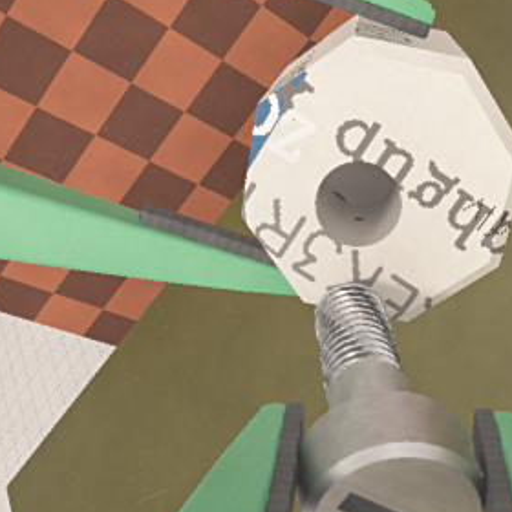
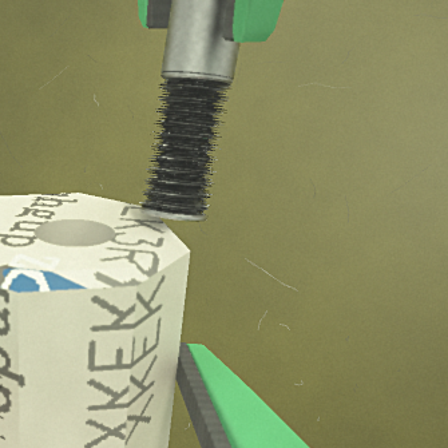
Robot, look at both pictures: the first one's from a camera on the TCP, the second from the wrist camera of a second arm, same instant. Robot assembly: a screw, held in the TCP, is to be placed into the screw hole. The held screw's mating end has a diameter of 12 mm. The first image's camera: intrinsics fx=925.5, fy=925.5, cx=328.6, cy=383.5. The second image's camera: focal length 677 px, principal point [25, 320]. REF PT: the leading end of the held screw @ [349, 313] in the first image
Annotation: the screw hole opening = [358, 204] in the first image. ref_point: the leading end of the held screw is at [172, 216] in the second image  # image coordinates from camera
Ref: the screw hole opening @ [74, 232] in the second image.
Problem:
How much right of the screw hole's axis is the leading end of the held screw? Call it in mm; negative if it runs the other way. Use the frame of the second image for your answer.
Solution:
16
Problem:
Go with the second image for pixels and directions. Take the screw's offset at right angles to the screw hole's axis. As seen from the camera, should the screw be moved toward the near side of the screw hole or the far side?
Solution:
near
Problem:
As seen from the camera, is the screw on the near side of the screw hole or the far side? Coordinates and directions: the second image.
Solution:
far
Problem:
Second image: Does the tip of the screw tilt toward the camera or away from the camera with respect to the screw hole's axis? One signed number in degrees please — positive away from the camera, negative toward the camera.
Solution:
-12
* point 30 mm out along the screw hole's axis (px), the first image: [353, 263]
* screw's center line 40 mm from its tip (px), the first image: [385, 472]
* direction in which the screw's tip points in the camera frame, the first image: [-0.10, -0.57, 0.82]
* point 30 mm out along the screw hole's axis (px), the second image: [80, 38]
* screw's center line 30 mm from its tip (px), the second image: [204, 28]
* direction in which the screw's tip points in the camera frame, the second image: [-0.11, 0.95, 0.28]
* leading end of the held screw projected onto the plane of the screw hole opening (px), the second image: [172, 223]
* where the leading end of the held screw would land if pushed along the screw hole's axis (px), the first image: [349, 310]
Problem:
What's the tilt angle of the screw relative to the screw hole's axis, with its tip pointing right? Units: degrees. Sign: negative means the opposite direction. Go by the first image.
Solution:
-9
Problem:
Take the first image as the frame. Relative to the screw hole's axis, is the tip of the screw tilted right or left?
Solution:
left
